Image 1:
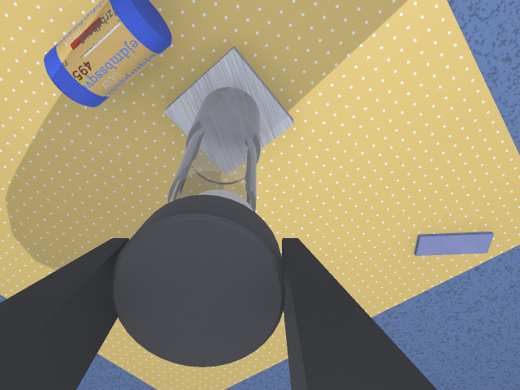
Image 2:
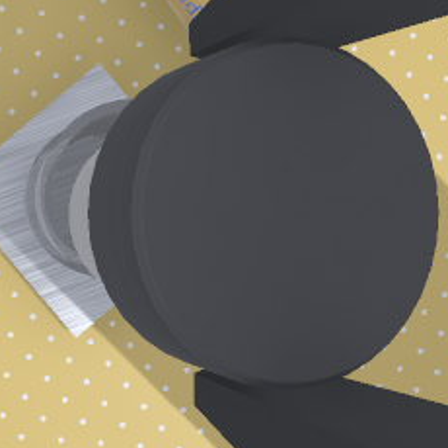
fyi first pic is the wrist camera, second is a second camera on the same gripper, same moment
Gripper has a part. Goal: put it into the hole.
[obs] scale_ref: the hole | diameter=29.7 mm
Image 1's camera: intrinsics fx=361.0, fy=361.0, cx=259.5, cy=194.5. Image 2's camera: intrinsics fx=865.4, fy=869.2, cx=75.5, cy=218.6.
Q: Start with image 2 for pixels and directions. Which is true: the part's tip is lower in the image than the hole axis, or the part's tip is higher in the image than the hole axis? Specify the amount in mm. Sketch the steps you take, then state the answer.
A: Tip at (146, 214), hole at (133, 192)
Gap along the axis ≈ 13.8 mm
Pushed straight in, it lands at (134, 214)
Its miss has a component of 21.7 px down in the image
Scale that way ≈ 5.56 px/mm
Offset = 21.7 / 5.56 = 3.9 mm
Answer: lower, 3.9 mm
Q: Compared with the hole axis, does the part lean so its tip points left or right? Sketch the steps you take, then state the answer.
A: Tip at (146, 214)
30 mm back along its center line: (234, 213)
If it were straight, that would be at (180, 215)
The difference has a component of 55.8 px right
At about 7.53 px/mm, that's 55.8 / 7.53 = 7.4 mm
Its back end leans asin(7.4 / 30) = 14° that way, so its tip points left
Answer: left
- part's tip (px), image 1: (219, 226)
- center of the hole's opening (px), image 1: (212, 205)
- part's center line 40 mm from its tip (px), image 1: (201, 285)
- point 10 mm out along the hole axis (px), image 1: (209, 220)
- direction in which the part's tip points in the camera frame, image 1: [0.00, -0.29, 0.96]
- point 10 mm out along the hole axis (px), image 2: (141, 191)
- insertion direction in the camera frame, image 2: [-0.07, -0.01, 1.00]
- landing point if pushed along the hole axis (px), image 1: (222, 204)
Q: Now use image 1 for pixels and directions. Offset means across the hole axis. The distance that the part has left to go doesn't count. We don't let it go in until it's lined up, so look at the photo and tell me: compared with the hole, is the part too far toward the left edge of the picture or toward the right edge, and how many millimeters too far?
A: Toward the right edge, 3.8 mm
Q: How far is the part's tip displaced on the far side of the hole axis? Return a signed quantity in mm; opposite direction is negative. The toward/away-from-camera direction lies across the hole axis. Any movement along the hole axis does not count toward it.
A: -0.9
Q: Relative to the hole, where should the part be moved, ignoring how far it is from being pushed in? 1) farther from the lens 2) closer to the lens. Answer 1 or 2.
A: 1
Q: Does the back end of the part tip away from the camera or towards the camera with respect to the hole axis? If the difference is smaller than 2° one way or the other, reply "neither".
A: towards
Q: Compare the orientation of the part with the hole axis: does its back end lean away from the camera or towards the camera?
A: towards
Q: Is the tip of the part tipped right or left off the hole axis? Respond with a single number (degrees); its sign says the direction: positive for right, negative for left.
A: 3
